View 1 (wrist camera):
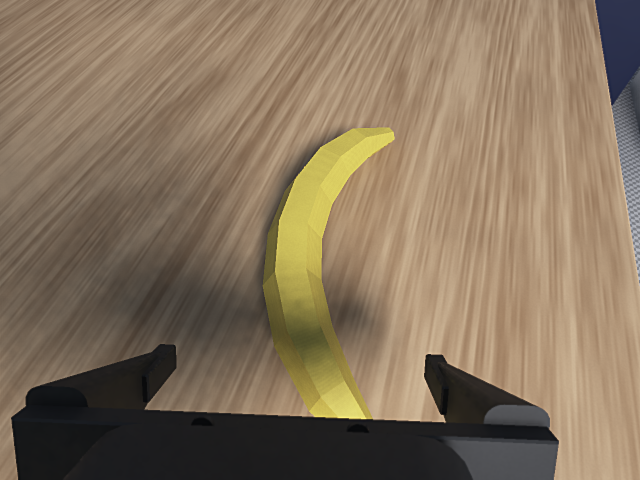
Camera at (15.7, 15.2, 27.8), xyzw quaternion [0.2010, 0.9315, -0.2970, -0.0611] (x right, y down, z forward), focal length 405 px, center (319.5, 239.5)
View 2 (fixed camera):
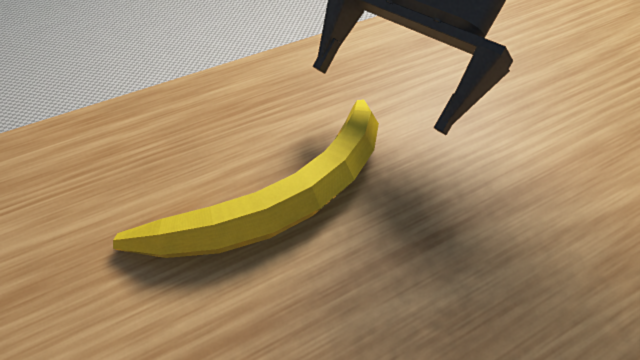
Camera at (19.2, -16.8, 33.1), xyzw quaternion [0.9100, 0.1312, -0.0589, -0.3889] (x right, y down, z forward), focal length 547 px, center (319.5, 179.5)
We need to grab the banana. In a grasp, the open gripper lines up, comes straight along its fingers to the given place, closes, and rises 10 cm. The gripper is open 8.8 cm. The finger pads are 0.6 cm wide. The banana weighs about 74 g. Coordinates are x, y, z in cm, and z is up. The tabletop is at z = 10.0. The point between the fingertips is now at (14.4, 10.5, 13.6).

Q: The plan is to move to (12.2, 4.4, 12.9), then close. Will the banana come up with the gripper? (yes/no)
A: no

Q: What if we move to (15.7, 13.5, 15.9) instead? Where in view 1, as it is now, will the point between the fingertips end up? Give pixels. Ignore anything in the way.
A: (295, 454)

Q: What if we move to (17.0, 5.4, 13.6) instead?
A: (193, 272)

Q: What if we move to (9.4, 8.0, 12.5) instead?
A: (383, 271)

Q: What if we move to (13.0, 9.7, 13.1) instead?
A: (326, 330)

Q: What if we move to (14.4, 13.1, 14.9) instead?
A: (331, 425)

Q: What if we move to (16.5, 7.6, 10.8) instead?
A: (232, 342)
